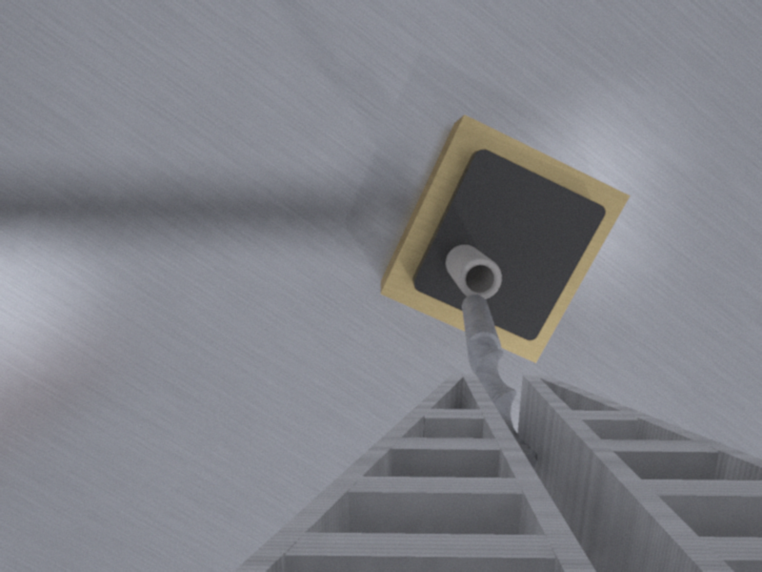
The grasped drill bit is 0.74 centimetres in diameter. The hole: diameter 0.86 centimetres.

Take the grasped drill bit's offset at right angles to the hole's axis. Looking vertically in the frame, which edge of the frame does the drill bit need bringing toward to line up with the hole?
The top edge
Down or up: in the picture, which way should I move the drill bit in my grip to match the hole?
up
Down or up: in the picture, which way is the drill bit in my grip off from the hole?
down
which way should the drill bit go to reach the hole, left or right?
right
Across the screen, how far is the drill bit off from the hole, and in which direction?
2 mm to the left
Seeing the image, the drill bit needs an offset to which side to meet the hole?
The right
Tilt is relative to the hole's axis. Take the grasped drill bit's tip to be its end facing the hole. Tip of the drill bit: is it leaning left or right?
Right.
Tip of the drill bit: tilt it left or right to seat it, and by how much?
Left by 7.6°
